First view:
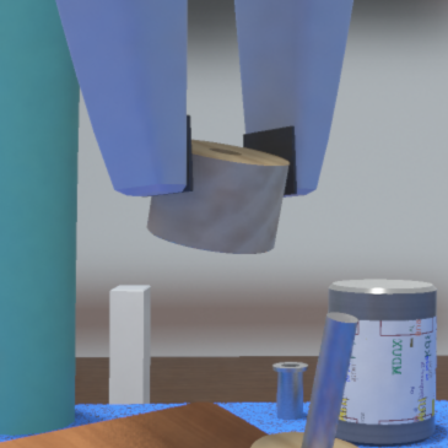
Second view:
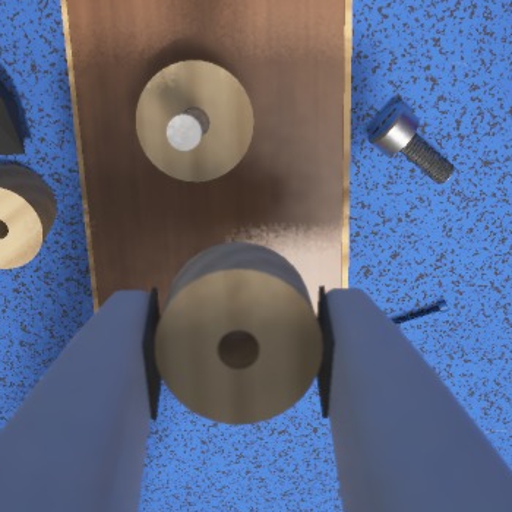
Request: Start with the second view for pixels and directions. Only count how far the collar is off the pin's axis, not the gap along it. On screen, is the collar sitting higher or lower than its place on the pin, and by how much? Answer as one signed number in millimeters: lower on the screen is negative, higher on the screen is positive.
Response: -35 mm
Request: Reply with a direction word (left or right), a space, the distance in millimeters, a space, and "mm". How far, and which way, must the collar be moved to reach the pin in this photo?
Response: left 11 mm
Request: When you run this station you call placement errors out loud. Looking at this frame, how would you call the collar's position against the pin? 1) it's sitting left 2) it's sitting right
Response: 2
